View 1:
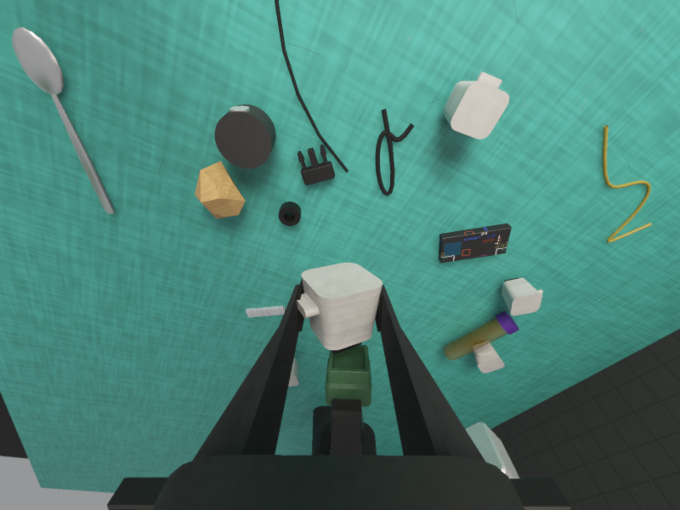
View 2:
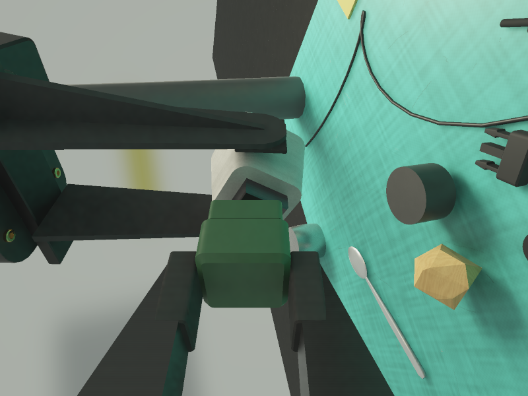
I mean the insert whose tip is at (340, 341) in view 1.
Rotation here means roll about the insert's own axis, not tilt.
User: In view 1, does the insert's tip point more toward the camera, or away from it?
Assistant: away
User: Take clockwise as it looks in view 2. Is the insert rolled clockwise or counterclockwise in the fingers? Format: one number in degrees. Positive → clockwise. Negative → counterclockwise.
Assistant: 27
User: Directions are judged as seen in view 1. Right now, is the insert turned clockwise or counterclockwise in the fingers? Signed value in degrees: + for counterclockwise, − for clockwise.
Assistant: 27
